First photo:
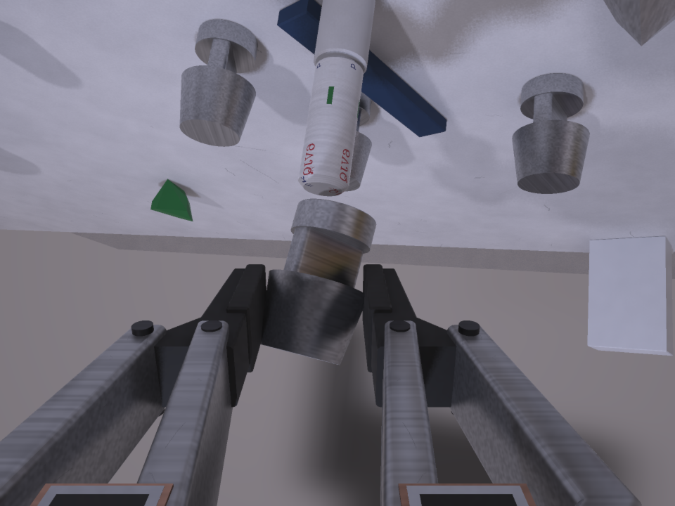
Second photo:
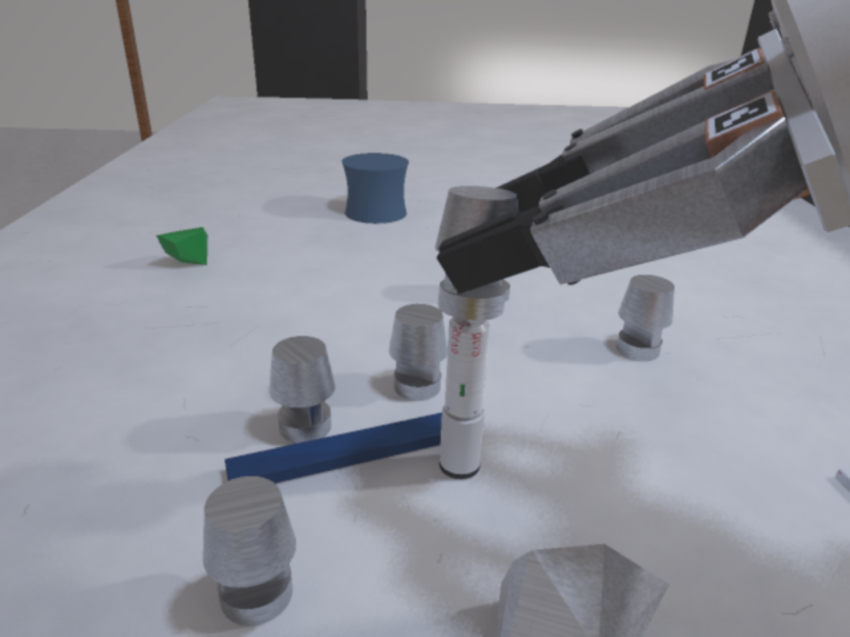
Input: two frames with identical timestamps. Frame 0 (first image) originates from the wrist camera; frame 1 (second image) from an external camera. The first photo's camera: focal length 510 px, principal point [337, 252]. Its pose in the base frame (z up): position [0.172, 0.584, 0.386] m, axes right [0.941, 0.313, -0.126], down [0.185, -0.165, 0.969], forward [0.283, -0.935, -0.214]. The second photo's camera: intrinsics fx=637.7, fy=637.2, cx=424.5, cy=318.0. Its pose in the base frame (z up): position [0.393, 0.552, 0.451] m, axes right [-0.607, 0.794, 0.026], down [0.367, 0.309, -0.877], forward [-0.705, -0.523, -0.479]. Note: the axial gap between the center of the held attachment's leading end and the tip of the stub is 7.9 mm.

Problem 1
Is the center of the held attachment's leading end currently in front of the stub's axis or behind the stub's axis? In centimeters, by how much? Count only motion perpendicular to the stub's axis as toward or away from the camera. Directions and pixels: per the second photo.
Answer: 0.58 cm in front

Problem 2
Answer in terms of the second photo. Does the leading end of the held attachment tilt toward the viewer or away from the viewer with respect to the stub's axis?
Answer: toward
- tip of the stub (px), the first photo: [322, 189]
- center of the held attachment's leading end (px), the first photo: [337, 214]
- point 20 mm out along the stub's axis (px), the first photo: [313, 251]
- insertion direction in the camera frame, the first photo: [0.13, -0.97, 0.21]
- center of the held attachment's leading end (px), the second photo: [470, 308]
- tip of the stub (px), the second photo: [469, 319]
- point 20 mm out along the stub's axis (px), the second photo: [472, 272]
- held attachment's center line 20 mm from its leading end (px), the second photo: [475, 256]
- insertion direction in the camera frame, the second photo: [-0.03, 0.88, 0.48]
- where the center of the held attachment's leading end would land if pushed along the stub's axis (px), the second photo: [469, 326]
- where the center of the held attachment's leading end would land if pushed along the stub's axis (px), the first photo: [340, 190]

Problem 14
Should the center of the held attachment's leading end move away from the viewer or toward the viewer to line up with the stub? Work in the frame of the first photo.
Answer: away

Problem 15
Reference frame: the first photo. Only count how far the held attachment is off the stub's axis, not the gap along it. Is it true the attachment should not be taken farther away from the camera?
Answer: No
